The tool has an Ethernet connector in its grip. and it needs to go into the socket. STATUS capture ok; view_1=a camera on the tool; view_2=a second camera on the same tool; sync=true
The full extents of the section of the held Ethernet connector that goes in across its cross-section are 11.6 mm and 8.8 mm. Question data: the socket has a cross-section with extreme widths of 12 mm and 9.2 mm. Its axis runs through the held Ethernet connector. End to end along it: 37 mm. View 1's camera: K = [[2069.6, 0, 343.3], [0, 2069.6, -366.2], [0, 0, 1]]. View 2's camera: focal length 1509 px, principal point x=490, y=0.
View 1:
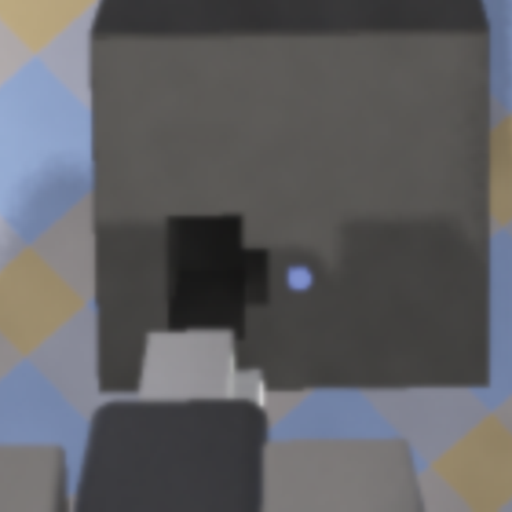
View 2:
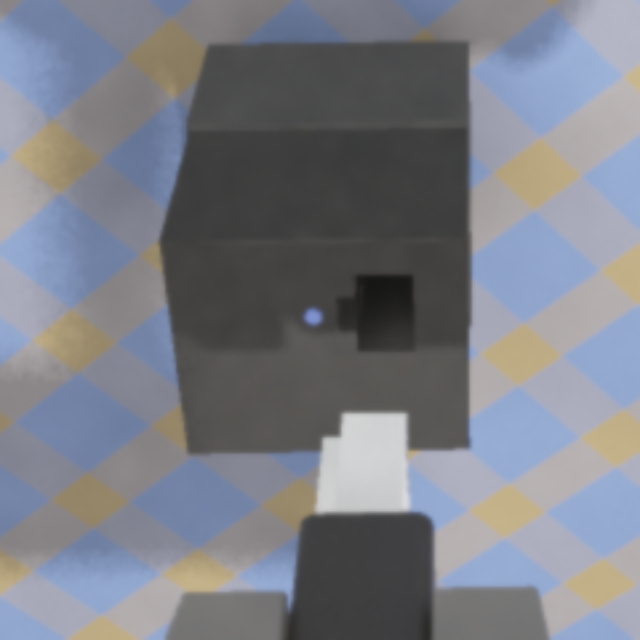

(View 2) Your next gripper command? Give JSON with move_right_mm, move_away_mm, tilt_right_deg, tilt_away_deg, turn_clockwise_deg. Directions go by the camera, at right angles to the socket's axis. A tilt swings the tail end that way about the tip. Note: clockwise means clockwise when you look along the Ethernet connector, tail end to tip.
{"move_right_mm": 0.0, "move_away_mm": 0.0, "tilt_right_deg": 0, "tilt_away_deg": 0, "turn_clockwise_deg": 0}
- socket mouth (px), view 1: x=205, y=278
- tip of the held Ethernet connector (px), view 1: x=192, y=399
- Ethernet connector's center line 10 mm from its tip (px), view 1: x=185, y=465
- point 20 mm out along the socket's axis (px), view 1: x=193, y=386
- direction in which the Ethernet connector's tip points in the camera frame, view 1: [-0.02, -0.13, 0.99]
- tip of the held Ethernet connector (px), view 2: x=376, y=451
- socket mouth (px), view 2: x=385, y=313
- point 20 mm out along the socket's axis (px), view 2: x=377, y=438
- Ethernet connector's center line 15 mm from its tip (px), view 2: x=369, y=566
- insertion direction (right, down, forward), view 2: [-0.02, -0.49, 0.87]
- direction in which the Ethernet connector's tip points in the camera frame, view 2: [-0.02, -0.49, 0.87]
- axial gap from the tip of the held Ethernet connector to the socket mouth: 22.0 mm
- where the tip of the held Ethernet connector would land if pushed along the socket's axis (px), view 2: x=385, y=313
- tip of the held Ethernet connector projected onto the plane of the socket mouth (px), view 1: x=205, y=279
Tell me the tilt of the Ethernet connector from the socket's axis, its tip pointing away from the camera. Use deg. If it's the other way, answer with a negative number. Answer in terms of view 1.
0
